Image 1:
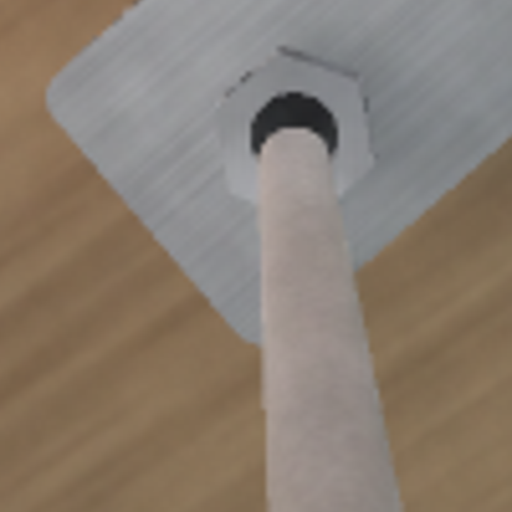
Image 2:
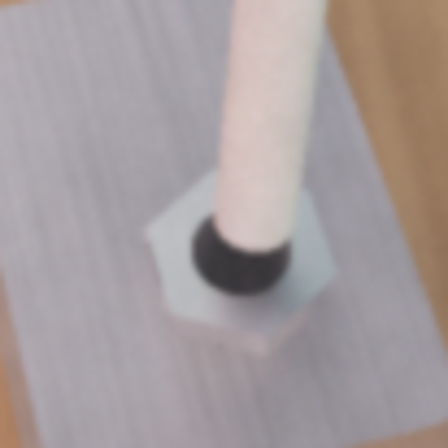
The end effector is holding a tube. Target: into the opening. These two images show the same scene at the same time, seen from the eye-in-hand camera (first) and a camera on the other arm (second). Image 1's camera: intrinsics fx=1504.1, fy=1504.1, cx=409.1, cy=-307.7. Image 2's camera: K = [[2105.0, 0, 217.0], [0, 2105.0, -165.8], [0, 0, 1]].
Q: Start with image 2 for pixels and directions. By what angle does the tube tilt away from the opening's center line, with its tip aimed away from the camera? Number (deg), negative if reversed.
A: -6
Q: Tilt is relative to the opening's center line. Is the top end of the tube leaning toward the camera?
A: No
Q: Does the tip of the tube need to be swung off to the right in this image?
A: Yes.
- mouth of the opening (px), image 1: [294, 136]
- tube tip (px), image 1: [293, 162]
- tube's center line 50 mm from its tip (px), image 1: [317, 363]
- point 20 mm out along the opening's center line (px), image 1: [277, 193]
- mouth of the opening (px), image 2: [241, 250]
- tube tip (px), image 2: [255, 216]
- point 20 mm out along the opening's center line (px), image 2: [246, 131]
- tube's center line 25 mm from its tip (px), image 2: [276, 33]
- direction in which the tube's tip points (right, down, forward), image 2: [-0.06, 0.72, 0.70]
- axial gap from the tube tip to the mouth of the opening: 6.2 mm
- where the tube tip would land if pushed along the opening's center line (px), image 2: [253, 250]
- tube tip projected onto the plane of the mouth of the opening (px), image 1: [298, 146]
